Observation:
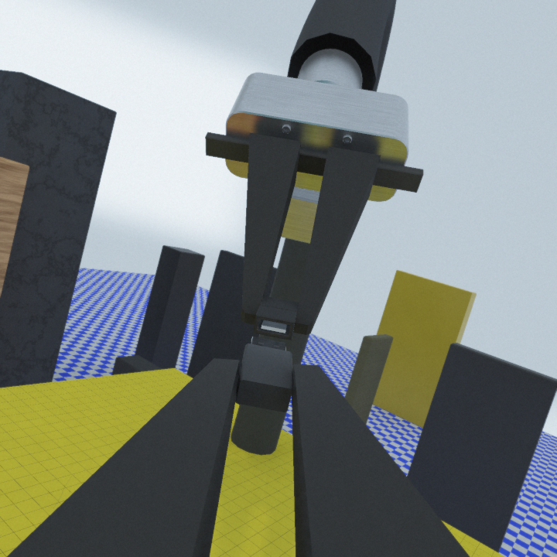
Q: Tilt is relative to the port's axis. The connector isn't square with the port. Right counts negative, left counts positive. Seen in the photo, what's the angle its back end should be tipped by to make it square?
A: 4°
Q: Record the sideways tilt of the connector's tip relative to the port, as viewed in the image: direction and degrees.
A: Left, 4°
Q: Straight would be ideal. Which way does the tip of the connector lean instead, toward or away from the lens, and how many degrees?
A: Away from the lens, 3°
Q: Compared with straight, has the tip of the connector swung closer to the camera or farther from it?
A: farther
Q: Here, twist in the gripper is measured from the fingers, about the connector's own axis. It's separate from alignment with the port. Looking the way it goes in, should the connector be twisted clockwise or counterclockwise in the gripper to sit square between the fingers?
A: It should be twisted counterclockwise in the gripper.
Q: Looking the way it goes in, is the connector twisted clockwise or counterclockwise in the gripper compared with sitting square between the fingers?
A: It's twisted clockwise in the gripper.
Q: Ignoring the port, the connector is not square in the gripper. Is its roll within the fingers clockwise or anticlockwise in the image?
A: Clockwise
